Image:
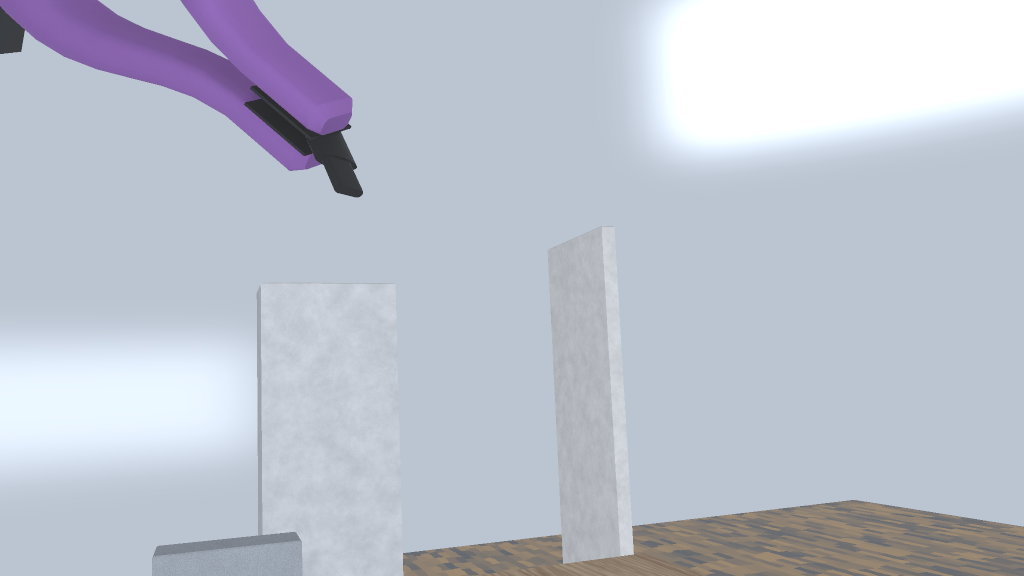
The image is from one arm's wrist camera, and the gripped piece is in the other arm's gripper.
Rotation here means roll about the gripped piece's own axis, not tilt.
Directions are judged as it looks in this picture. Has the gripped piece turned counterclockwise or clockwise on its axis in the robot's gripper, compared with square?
Clockwise
